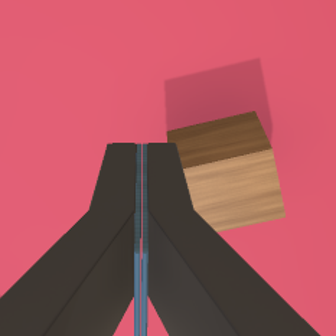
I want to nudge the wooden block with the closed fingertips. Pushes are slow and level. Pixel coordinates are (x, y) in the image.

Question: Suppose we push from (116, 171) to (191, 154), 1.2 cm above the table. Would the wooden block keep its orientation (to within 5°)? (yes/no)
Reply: no
